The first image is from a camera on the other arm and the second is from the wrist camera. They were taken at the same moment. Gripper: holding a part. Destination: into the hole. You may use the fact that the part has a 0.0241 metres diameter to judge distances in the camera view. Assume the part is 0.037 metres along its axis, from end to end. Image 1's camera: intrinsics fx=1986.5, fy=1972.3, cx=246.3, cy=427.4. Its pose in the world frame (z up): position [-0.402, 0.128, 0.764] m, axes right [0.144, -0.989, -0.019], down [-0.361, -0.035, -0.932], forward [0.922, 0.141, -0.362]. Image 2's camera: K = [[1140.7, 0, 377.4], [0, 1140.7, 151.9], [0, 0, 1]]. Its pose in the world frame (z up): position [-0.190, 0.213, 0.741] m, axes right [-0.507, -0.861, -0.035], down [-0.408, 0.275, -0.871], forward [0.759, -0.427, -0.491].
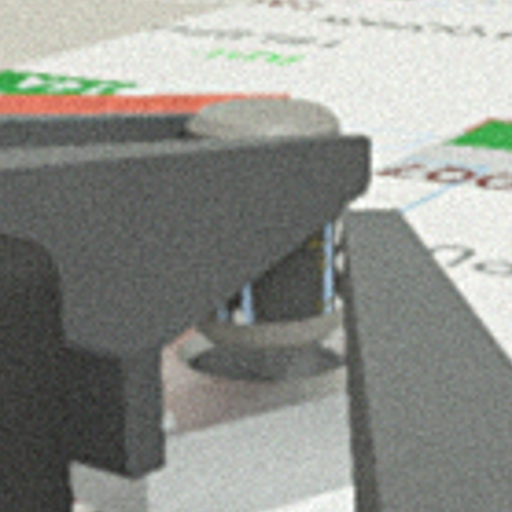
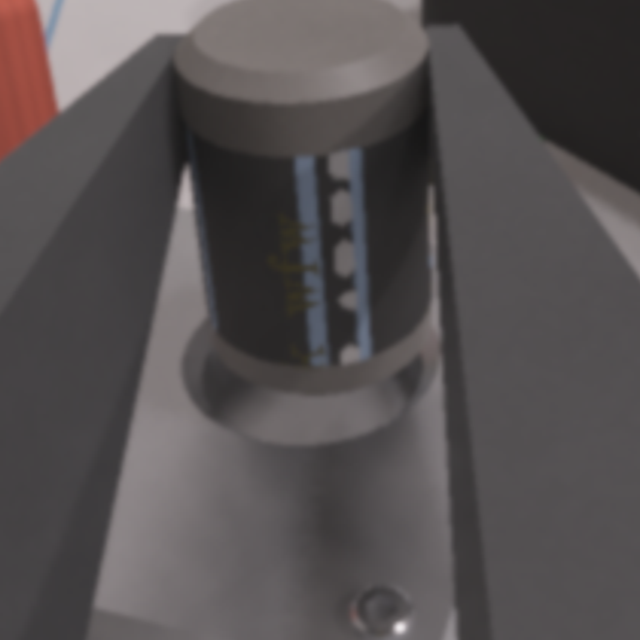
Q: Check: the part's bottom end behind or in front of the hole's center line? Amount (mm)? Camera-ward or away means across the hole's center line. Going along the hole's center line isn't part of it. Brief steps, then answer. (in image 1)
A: Image 1: lower end at (267, 333), hole at (266, 351)
Image 2: lower end at (323, 334), hole at (311, 352)
Let g be the gap along the axis, d the offset away from image 1's camera, and s the offset to the right in image 1
s ≈ 0.2 mm
In image 1 it looks 3.0 mm out along the axis: 0.95 g + 0.33 d = 3.0
In image 2 it looks 1.4 mm across the axis (right is positive): -0.54 d + 0.84 s = 1.4
Solving: g = 4.0 mm, d = -2.3 mm
Final answer: In front, 2.3 mm

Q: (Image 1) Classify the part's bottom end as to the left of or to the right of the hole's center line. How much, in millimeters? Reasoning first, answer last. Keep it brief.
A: Lower end at (267, 333), hole at (266, 351)
Gap along the axis ≈ 4.0 mm
Pushed straight in, it lands at (267, 356)
Its miss has a component of 1.1 px to the right
Scale that way ≈ 6.14 px/mm
Offset = 1.1 / 6.14 = 0.2 mm
Final answer: Right, 0.2 mm
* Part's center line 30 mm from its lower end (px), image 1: (264, 151)
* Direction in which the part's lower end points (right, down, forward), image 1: [0.02, 0.93, 0.36]
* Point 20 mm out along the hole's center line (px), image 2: (299, 202)
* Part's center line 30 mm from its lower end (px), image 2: (304, 89)
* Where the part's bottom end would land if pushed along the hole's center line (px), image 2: (325, 362)
